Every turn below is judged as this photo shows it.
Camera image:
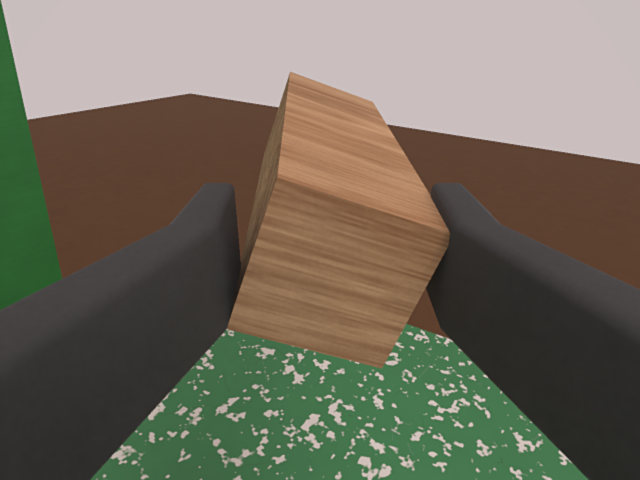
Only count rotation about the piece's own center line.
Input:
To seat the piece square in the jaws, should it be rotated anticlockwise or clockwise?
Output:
Anticlockwise

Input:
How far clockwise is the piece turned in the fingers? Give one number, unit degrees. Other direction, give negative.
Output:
20
